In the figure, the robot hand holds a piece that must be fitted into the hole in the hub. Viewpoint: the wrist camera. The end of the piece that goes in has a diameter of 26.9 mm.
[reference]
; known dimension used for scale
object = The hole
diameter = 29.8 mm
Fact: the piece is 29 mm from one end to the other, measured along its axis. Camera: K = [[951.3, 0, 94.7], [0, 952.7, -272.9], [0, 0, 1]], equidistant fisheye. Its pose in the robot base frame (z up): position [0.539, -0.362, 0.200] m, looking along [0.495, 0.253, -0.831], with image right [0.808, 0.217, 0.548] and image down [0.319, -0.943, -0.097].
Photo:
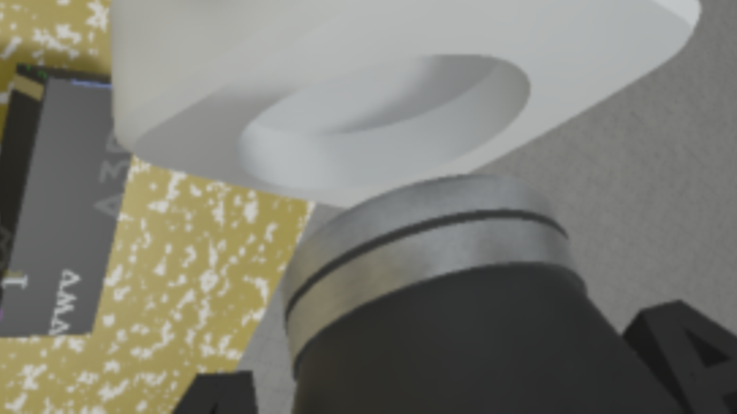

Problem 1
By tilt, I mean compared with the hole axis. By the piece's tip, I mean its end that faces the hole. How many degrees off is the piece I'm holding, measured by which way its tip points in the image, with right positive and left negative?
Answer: -3°

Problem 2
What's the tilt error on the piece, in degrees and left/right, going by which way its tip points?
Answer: 3° left

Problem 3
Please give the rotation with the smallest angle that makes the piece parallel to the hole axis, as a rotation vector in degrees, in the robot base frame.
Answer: [11, 4, 9]

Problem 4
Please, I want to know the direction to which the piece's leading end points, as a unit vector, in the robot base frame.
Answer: [0.31, 0.64, -0.71]

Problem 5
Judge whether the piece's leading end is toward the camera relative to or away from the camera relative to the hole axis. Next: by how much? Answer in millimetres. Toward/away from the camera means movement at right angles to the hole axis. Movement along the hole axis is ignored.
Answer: away, 2.3 mm

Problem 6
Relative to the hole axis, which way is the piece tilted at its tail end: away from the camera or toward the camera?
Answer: toward

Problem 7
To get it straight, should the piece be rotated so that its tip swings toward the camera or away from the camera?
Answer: Toward the camera
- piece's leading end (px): [419, 256]
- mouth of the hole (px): [385, 130]
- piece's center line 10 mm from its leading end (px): [443, 344]
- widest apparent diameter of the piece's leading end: 272 px
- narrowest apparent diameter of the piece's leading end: 128 px
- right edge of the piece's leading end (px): [547, 214]
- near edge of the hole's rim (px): [370, 65]
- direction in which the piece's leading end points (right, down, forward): [0.00, -0.43, 0.90]
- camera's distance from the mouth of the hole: 9.7 cm
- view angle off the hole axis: 67 degrees
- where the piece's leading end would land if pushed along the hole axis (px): [395, 137]
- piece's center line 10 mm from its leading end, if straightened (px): [437, 354]
